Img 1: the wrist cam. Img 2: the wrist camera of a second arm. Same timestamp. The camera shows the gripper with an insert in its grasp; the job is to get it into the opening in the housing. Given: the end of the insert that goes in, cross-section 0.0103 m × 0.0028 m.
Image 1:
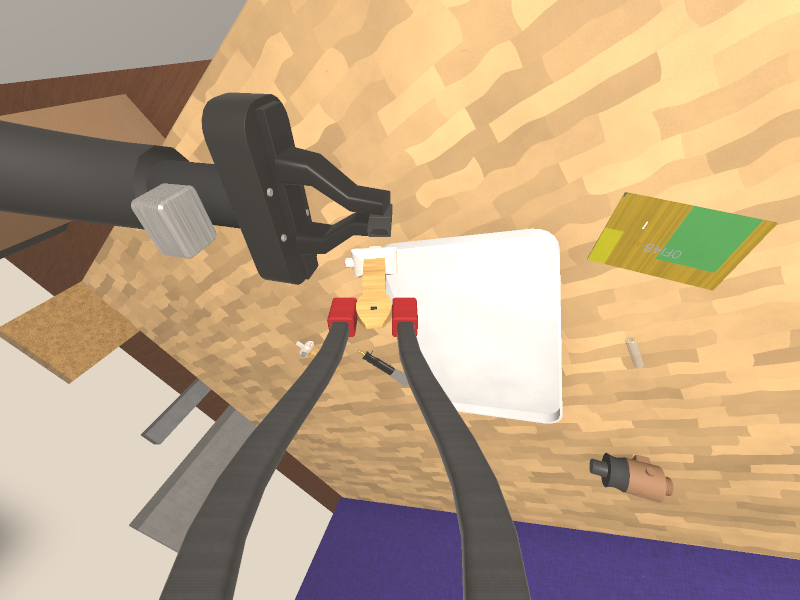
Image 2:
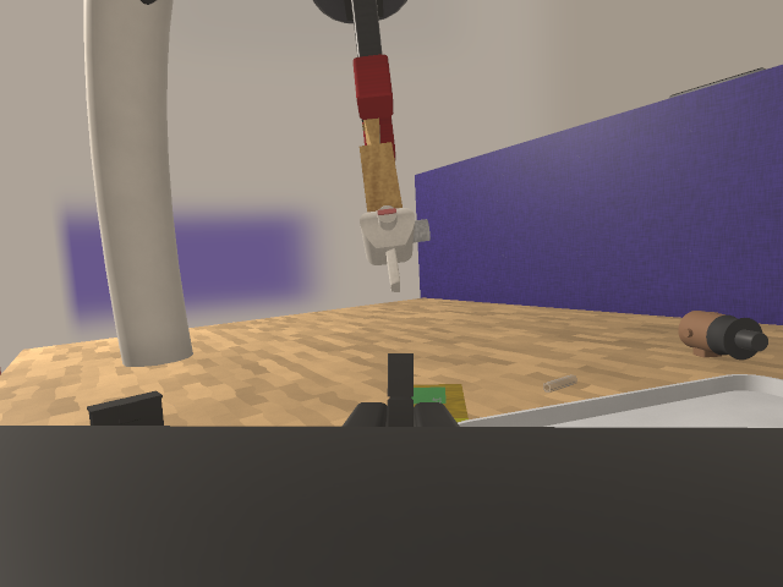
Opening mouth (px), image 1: (379, 232)
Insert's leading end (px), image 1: (375, 248)
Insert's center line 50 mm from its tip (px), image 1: (374, 298)
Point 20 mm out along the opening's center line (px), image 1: (377, 250)
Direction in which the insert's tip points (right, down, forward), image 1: [-0.06, -0.58, 0.81]
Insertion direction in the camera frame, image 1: [0.02, -0.69, 0.72]
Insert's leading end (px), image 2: (395, 287)
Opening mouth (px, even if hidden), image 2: (400, 355)
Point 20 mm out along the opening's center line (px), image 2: (400, 287)
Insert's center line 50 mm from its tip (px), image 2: (374, 144)
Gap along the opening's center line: 19.7 mm
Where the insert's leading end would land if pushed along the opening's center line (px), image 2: (395, 355)
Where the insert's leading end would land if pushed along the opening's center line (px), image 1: (377, 230)
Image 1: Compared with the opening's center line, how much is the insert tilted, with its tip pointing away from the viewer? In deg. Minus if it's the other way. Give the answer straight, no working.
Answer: 9
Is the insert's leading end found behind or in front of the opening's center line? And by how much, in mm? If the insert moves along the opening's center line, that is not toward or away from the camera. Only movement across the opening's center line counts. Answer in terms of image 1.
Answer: In front, 1.3 mm
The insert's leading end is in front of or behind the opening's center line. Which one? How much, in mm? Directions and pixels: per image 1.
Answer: In front, 1.3 mm
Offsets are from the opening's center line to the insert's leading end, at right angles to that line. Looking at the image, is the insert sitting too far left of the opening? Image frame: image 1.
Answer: Yes
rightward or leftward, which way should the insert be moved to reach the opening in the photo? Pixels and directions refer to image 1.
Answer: rightward
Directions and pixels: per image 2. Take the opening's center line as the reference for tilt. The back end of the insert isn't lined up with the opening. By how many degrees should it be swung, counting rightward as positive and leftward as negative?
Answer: +8°
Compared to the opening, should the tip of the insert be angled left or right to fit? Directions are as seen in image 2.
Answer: Left.
